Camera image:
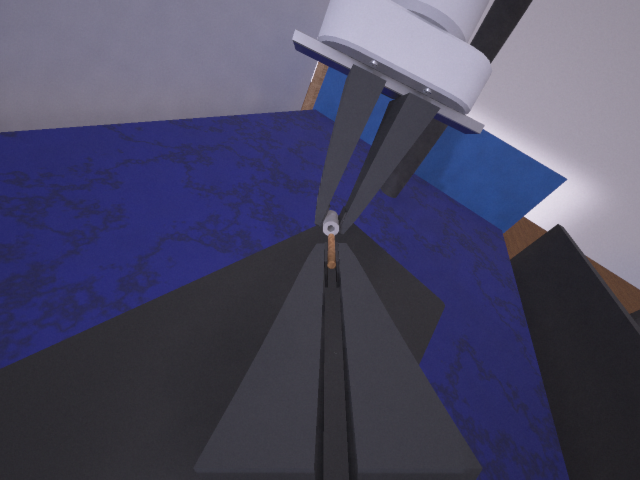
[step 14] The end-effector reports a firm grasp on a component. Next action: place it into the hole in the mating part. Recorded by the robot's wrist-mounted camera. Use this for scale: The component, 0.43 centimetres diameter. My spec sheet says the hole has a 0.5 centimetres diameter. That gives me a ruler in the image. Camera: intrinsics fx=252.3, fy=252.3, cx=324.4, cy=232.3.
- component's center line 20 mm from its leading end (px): (331, 248)
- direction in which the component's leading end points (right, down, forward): [0.02, -0.34, 0.94]
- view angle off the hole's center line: 24.8 degrees
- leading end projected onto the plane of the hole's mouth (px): (331, 228)
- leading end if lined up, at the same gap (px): (331, 236)
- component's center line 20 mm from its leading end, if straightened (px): (331, 251)
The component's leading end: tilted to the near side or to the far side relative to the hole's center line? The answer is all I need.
far side
